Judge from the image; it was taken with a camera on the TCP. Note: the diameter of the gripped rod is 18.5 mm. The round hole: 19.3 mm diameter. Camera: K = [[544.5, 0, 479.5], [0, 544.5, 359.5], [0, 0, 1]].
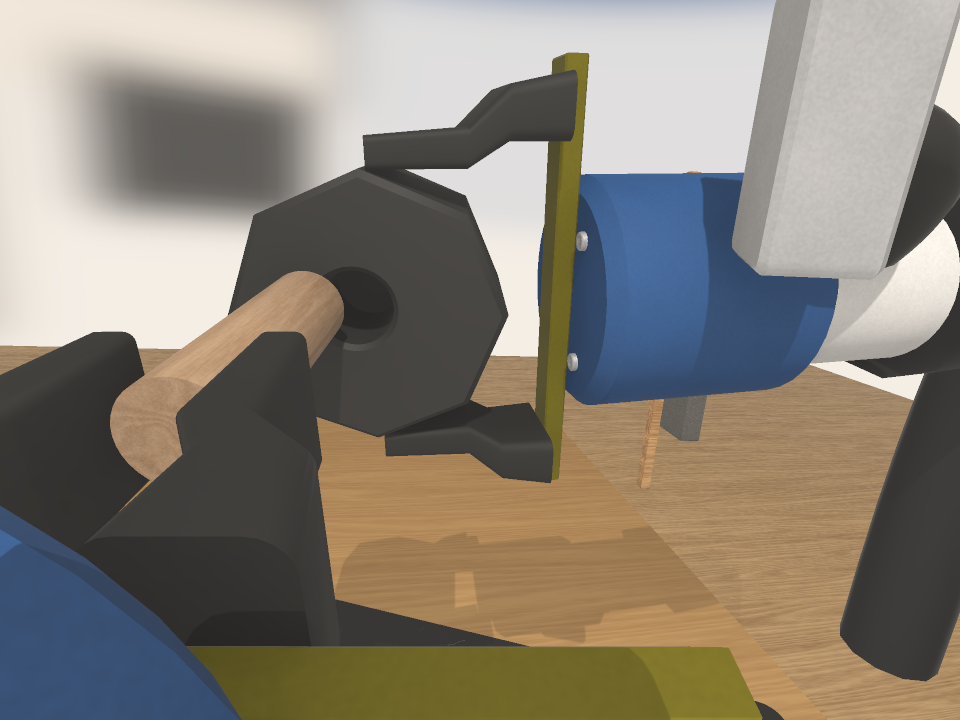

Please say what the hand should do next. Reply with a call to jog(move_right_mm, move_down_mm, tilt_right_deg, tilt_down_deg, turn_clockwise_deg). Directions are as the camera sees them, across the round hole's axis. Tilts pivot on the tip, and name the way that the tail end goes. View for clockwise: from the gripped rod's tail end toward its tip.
jog(11.5, 0.8, 2, 0, 0)
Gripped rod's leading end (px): (306, 307)
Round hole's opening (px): (354, 310)
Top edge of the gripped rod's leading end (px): (301, 270)
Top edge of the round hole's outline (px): (350, 271)
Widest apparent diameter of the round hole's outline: 80 px
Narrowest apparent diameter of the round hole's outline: 72 px
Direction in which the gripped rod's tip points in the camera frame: [0.00, -0.38, 0.92]
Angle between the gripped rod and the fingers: 0°
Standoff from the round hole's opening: 0.04 cm
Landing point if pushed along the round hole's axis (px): (306, 307)
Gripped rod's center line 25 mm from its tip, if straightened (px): (274, 344)
